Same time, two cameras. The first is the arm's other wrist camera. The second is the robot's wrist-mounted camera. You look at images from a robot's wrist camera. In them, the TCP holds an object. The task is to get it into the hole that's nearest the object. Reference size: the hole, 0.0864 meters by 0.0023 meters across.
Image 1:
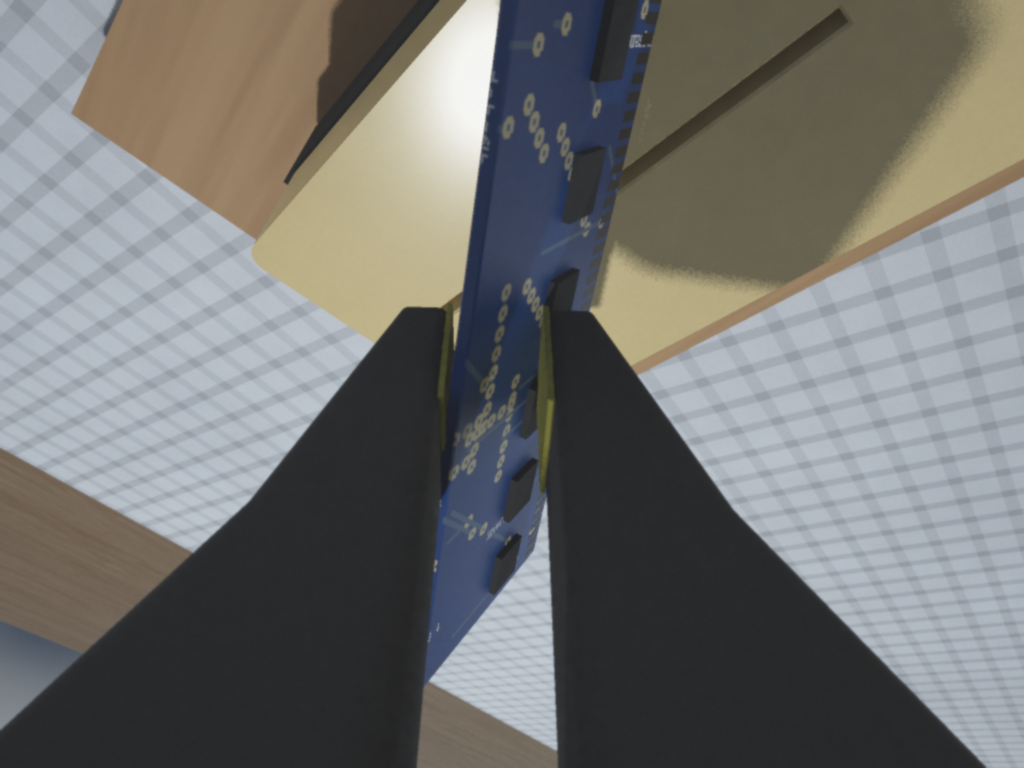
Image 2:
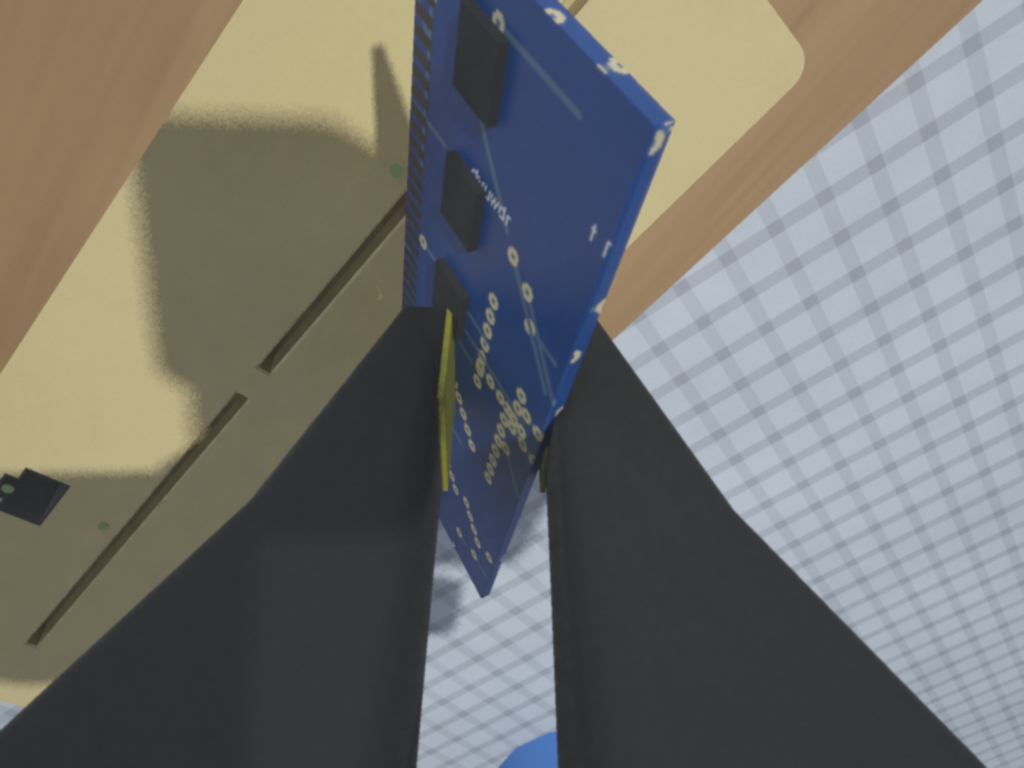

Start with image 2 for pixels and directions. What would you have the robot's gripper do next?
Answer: Tilt the object's rear end 22° to the left and 22° toward the viewer, pivoting on its leading end. Turn it 41° clockwise, as seen from its rear end. Shift the object 2.1 mm to the right and 0.6 mm toward the viewer. Then guide it straight in.
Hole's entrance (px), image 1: [580, 211]
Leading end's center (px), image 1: [582, 317]
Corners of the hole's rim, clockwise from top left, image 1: [417, 325], [828, 17], [838, 31], [426, 332]
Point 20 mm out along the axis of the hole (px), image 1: [569, 298]
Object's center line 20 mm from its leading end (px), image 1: [511, 372]
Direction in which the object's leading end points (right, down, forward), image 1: [0.48, -0.39, 0.79]
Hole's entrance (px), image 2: [419, 188]
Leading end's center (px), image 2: [408, 261]
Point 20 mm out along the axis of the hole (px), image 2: [423, 243]
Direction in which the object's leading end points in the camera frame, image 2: [-0.48, -0.76, 0.44]
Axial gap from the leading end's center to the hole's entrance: 24.1 mm
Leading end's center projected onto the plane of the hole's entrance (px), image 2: [405, 192]
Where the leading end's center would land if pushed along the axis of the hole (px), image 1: [593, 210]
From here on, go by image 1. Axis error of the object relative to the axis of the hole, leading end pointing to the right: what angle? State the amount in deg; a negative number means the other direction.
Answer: 22
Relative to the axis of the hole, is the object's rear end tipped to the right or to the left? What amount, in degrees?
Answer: 22° left
